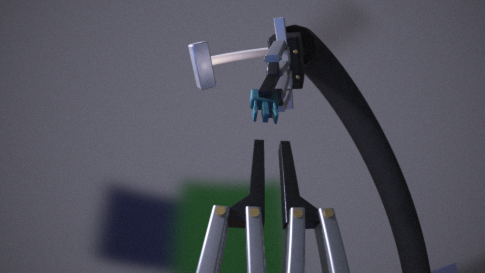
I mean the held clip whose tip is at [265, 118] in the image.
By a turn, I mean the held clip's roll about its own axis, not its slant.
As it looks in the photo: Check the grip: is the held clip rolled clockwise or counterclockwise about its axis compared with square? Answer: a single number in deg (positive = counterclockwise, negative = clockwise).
-15.4
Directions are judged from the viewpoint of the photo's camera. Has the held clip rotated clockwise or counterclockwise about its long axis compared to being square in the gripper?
Clockwise
